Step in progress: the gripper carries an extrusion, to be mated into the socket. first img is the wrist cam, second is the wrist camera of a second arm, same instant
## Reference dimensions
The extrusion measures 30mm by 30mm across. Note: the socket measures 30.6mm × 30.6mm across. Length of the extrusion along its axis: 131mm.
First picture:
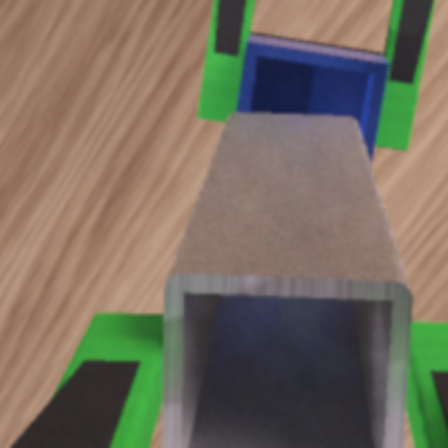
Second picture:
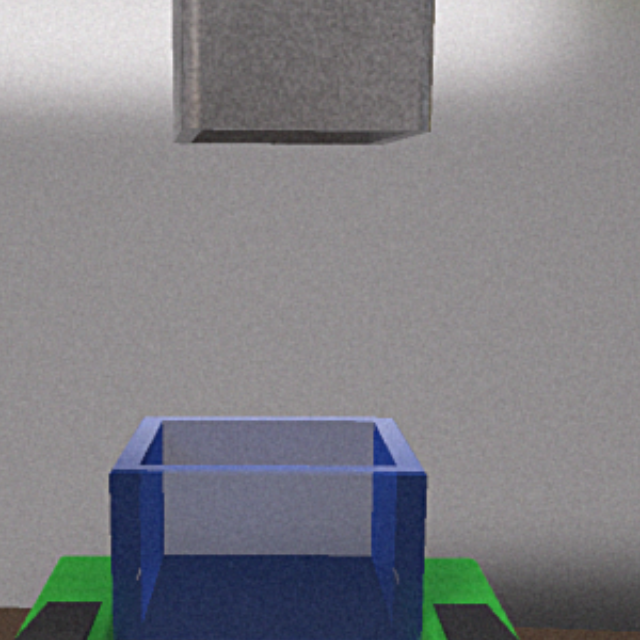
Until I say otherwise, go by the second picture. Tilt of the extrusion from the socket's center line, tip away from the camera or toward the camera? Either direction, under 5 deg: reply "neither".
neither
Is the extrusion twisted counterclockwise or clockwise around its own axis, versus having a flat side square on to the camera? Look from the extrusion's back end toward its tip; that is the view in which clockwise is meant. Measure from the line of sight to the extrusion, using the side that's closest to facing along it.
counterclockwise
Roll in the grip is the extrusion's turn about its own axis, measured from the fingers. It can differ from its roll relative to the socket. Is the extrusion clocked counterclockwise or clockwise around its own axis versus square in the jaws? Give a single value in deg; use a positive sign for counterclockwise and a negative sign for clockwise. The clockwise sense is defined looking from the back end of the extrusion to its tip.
-1
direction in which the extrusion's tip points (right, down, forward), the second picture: [0.00, 0.97, 0.22]
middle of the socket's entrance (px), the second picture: [268, 440]
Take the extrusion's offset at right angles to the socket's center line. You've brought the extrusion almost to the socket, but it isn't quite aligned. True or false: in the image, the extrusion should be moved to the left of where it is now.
True
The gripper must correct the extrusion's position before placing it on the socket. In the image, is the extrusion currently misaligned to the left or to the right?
To the right
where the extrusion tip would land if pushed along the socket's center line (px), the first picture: [290, 149]
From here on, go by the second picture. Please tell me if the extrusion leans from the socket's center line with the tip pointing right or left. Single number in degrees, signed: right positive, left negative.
0
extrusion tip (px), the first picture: [290, 179]
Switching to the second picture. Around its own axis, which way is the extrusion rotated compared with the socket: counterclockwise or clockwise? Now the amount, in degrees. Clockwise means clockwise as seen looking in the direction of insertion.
counterclockwise, 7 deg
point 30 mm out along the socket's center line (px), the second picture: [269, 206]
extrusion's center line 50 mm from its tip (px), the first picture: [288, 232]
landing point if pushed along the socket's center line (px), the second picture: [289, 430]
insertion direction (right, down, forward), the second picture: [0.00, 0.97, 0.22]
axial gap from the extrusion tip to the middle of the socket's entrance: 38.8 mm
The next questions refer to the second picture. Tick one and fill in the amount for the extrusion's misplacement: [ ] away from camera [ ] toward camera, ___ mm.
Away from camera, 7.4 mm
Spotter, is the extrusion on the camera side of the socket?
No
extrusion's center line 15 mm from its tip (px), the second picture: [293, 14]
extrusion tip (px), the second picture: [292, 137]
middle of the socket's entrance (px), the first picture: [306, 123]
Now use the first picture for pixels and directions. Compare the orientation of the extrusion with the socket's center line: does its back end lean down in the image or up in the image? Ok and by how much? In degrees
0 deg
